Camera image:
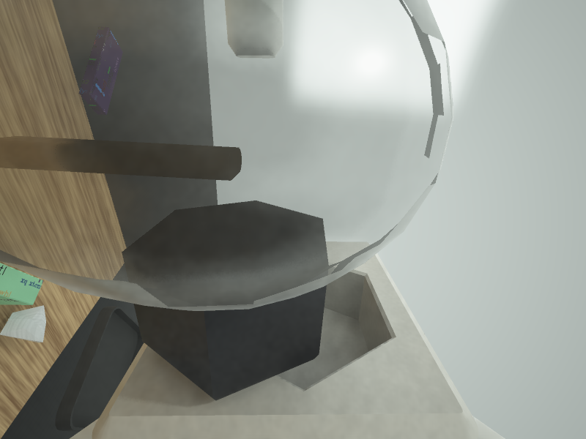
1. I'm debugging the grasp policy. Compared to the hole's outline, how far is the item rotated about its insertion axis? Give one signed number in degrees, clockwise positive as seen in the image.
4°

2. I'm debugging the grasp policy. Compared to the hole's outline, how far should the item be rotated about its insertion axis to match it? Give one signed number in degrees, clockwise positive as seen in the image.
-4°

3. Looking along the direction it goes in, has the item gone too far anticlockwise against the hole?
No

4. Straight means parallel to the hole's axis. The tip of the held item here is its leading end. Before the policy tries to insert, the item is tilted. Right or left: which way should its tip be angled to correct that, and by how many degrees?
Right, 2 degrees

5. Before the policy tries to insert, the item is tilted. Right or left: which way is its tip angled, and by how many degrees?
Left, 2 degrees

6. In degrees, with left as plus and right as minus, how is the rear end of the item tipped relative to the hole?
-2°

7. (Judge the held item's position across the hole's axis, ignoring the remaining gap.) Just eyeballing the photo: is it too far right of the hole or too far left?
It's too far left.

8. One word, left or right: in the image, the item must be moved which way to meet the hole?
right

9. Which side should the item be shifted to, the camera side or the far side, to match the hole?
The far side, 4.5 mm.

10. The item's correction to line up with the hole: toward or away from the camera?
Away
